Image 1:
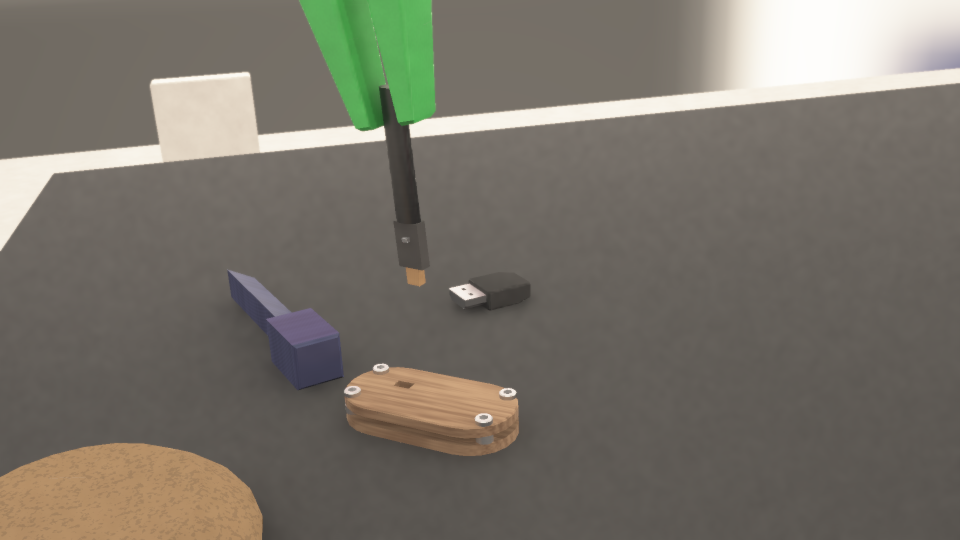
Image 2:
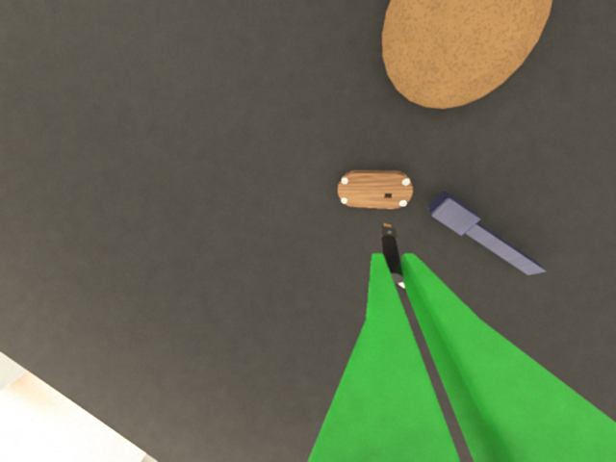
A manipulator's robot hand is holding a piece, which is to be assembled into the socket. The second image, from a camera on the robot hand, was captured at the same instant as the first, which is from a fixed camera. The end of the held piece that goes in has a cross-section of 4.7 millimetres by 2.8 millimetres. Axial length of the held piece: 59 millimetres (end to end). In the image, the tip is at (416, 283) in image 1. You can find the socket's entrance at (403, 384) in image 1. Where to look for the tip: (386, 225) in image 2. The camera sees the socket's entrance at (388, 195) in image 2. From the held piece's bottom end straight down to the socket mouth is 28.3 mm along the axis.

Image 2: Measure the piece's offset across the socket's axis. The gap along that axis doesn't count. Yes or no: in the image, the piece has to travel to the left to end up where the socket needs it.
No

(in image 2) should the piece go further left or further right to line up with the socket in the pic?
further right

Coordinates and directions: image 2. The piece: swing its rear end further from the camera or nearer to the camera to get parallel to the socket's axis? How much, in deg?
Further, 3°

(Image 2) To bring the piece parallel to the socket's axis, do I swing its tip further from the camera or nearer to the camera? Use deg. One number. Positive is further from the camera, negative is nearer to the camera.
-3

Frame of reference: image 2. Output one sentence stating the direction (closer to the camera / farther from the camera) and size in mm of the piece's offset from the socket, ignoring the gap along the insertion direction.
The piece is 11 mm farther from the camera.

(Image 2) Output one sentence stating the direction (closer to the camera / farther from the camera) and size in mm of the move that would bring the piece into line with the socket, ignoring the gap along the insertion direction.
Move it 11 mm closer to the camera.
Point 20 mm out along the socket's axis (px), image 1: (398, 322)
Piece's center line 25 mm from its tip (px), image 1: (406, 203)
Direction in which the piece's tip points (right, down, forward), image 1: [0.09, 0.92, 0.38]
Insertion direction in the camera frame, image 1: [0.04, 0.93, 0.35]
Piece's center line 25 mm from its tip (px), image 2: (389, 243)
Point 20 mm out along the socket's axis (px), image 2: (388, 205)
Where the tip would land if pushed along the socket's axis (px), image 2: (386, 209)
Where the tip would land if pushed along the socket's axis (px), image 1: (422, 368)

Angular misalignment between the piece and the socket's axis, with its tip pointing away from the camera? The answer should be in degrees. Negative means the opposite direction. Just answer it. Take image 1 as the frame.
+1

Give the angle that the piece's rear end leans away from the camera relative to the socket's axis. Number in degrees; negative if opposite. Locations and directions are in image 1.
-1

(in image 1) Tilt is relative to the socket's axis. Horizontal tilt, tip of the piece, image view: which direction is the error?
Right
